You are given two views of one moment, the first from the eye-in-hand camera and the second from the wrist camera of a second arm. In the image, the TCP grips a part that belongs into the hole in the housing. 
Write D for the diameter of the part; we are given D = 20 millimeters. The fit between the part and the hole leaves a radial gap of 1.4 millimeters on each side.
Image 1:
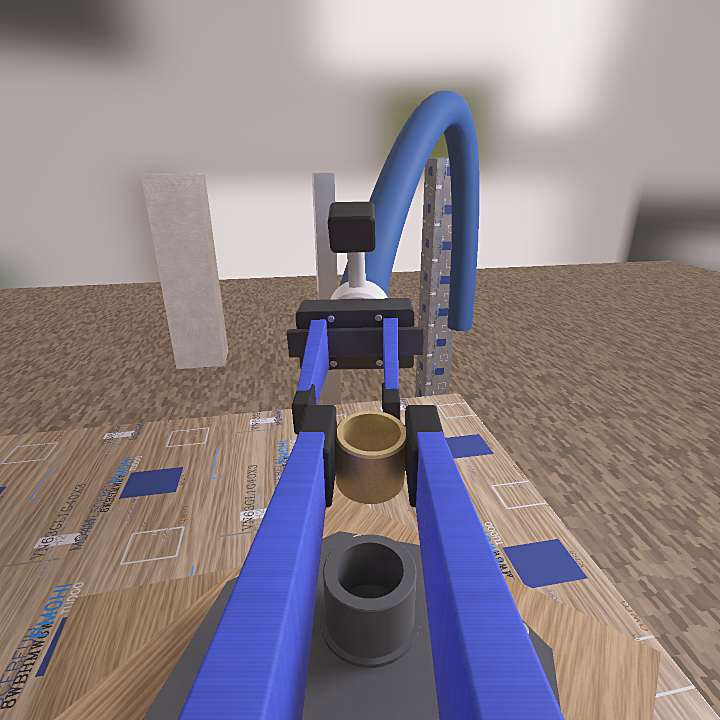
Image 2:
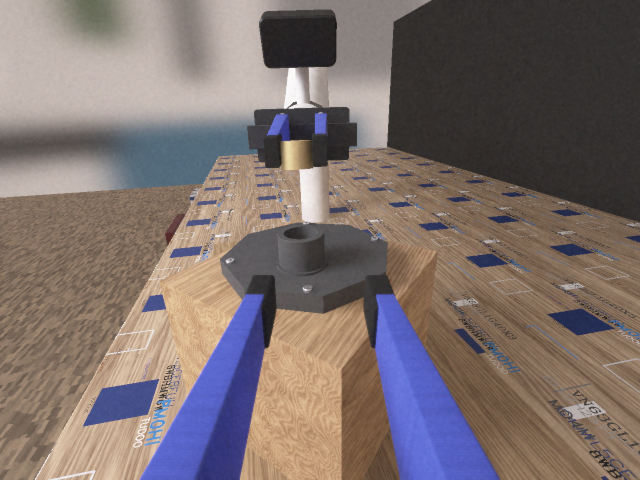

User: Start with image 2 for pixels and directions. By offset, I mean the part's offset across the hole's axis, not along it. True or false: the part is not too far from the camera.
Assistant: False
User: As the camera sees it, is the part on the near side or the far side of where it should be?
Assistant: the far side
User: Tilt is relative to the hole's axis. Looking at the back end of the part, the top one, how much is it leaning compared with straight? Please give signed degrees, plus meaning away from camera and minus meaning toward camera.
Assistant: +7°
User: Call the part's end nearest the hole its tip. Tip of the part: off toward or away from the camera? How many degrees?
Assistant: Toward, 7°
